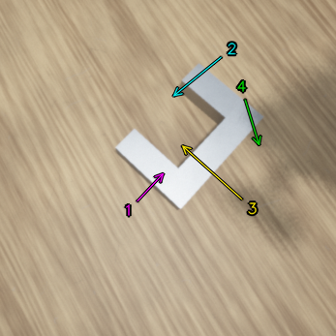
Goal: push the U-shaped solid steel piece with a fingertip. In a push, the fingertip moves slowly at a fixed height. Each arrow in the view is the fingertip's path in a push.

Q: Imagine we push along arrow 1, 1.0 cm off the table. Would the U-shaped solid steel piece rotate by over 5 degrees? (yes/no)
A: no
